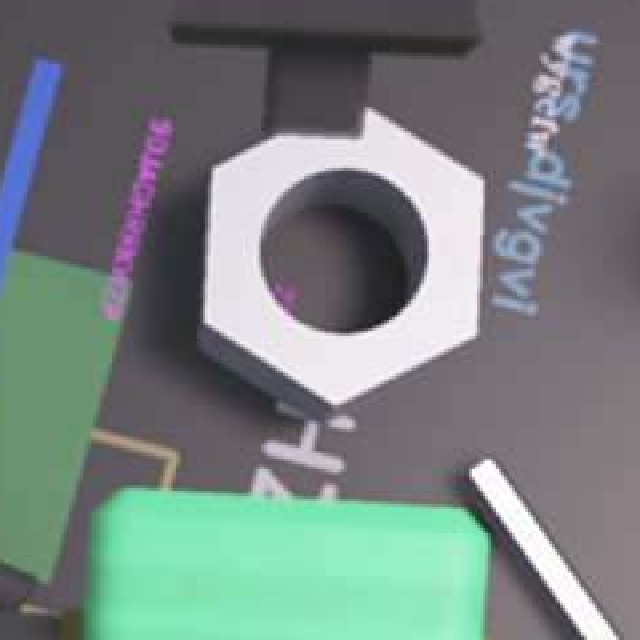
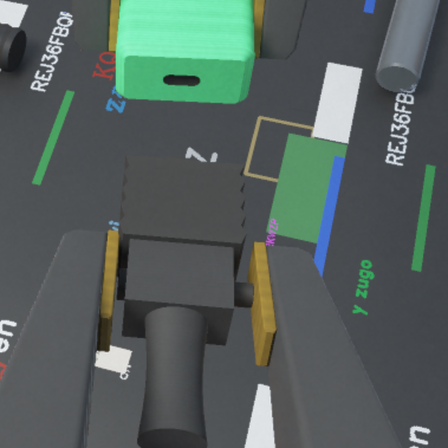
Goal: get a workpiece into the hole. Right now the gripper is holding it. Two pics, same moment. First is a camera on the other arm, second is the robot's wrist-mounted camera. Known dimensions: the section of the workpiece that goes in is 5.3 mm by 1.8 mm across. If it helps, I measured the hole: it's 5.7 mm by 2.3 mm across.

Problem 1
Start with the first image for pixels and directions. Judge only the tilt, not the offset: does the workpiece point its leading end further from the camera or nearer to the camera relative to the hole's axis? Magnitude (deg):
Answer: 9° further
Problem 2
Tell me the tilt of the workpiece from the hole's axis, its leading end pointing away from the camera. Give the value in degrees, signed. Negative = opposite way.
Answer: 9
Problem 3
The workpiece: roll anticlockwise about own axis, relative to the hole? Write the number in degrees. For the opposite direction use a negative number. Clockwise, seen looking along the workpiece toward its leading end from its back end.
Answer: -2
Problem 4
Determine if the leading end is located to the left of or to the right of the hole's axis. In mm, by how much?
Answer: 0.1 mm left
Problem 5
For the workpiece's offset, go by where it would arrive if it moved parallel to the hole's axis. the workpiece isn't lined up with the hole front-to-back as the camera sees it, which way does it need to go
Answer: back, away from the camera
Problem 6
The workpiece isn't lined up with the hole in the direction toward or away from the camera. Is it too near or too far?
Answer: Too near
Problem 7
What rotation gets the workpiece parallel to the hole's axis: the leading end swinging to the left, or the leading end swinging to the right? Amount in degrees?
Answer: 1° right
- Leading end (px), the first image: x=312, y=136
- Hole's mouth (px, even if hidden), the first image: x=288, y=502
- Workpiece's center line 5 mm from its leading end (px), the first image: x=321, y=36
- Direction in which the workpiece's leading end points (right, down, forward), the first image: [-0.06, 0.98, 0.19]
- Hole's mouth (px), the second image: x=181, y=80
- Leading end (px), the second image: x=182, y=162
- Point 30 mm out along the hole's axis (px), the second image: x=175, y=245
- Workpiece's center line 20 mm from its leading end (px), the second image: x=178, y=273
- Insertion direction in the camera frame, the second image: [0.09, -0.84, 0.54]
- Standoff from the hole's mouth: 18.9 mm
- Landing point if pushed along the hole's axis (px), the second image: x=185, y=62
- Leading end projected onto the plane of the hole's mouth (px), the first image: x=287, y=499
